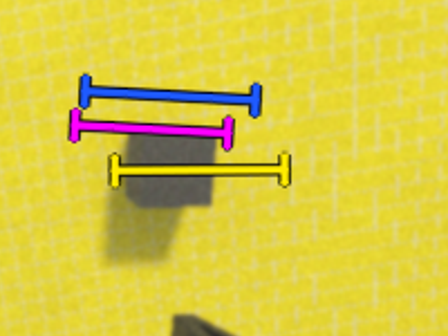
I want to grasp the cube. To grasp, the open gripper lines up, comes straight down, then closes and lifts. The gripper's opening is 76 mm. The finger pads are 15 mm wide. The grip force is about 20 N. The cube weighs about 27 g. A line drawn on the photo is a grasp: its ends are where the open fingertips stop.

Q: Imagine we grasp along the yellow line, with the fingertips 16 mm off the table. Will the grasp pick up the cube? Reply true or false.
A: true
